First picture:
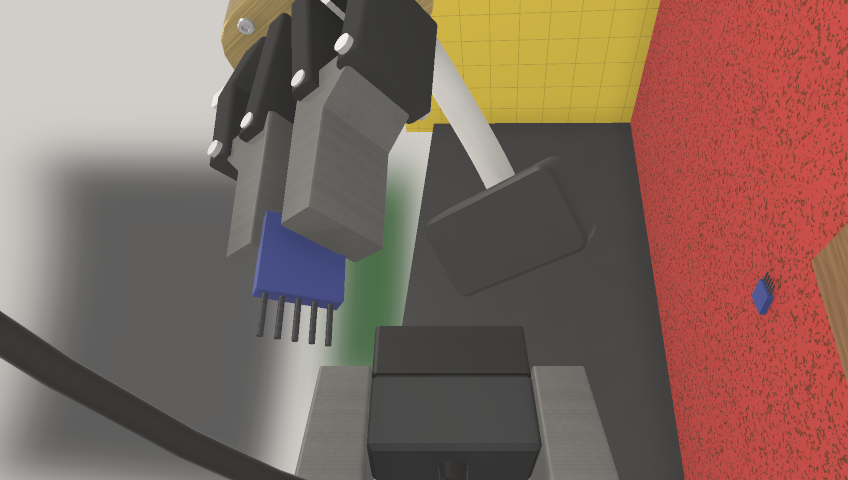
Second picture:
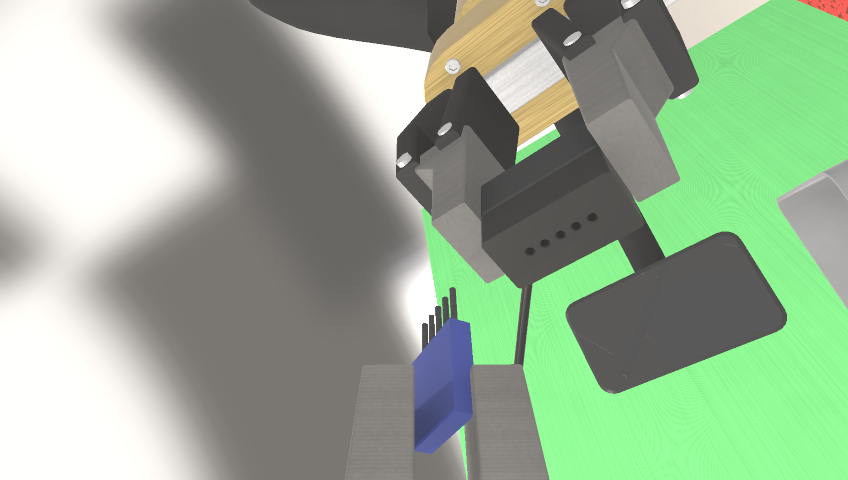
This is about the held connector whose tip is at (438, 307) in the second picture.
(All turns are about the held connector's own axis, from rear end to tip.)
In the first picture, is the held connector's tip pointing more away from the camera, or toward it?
Toward

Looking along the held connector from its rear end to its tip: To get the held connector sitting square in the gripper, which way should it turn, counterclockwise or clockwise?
Counterclockwise

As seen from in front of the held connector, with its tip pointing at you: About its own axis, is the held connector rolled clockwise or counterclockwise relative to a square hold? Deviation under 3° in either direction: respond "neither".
Counterclockwise
